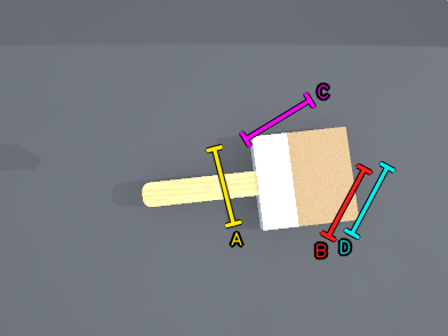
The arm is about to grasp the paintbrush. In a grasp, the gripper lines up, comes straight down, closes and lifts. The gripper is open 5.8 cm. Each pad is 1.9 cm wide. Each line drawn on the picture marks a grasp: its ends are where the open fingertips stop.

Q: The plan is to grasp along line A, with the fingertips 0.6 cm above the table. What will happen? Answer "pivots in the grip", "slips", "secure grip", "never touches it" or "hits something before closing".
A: secure grip
